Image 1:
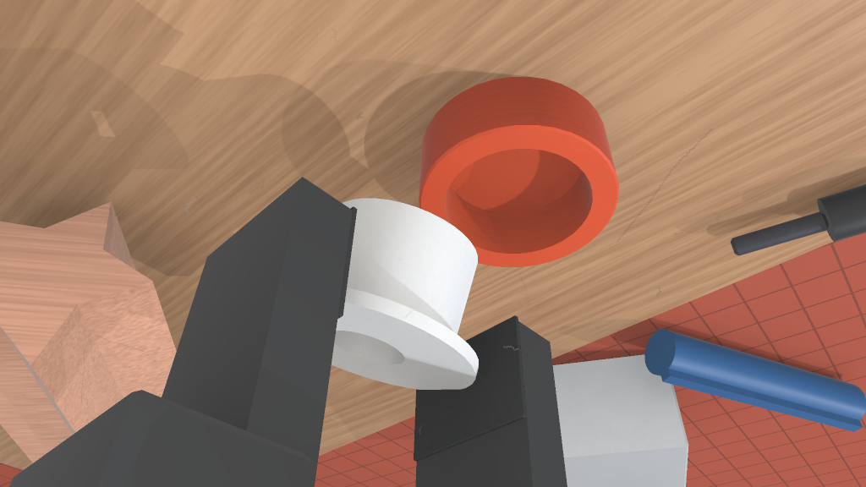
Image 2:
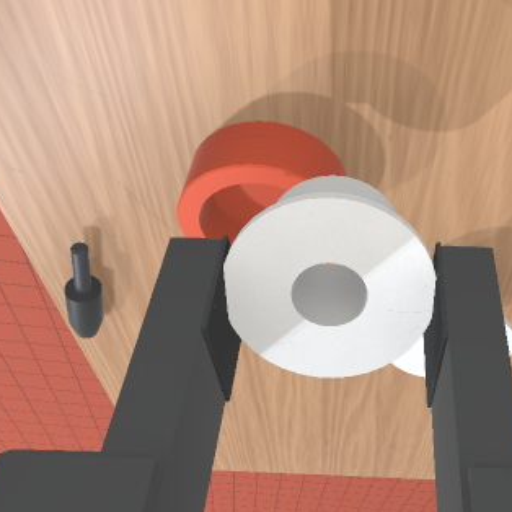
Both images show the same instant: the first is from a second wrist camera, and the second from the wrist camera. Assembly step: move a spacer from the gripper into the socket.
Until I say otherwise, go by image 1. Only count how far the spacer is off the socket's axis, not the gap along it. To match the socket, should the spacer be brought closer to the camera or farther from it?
Farther

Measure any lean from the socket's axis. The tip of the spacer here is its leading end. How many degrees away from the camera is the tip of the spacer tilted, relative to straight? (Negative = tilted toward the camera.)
-13°

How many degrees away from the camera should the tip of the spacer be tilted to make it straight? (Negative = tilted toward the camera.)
13°

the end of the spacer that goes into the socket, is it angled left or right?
right

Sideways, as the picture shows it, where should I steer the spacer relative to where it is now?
Further right

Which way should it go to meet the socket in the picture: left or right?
Right

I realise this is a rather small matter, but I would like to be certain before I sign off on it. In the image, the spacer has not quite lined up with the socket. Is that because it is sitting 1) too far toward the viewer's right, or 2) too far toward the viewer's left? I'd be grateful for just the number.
2
